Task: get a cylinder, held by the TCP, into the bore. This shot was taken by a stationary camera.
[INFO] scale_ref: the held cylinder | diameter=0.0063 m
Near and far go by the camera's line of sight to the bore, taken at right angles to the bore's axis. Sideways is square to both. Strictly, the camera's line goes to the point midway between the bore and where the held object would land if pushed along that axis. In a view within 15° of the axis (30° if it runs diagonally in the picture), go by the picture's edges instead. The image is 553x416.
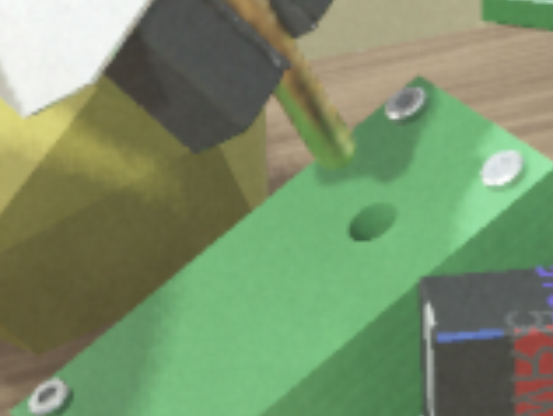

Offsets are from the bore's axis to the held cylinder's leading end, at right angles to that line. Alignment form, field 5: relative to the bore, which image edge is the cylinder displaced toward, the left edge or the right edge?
Right edge

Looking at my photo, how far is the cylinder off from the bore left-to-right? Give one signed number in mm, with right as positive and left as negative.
+1 mm
